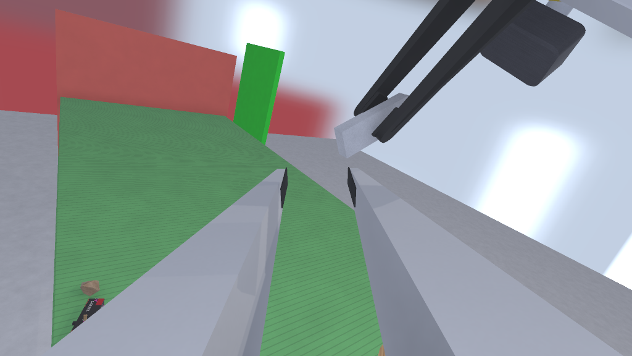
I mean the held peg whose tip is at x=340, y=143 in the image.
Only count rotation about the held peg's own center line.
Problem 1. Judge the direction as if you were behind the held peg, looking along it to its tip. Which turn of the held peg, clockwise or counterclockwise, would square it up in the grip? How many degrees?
counterclockwise, 26 degrees
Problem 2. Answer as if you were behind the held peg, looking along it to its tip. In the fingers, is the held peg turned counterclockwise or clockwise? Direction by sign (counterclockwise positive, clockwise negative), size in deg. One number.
-26
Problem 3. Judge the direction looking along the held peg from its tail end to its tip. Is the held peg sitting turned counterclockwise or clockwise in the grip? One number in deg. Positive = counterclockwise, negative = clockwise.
-26
